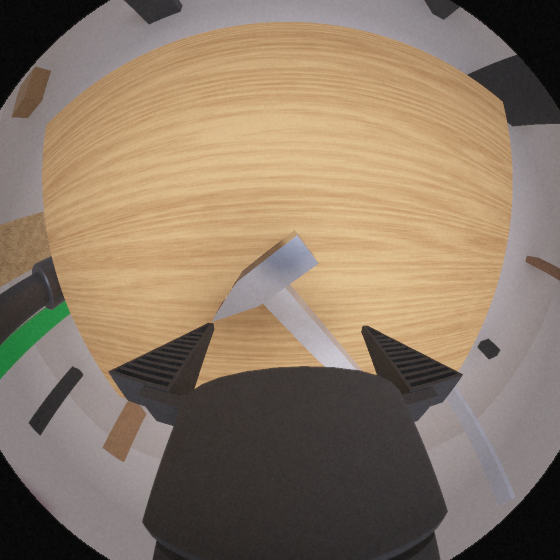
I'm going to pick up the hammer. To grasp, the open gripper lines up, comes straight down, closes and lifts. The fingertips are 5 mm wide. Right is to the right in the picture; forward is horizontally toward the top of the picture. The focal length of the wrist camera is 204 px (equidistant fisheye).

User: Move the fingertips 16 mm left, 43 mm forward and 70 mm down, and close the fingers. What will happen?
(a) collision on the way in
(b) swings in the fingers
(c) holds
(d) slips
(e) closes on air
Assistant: d
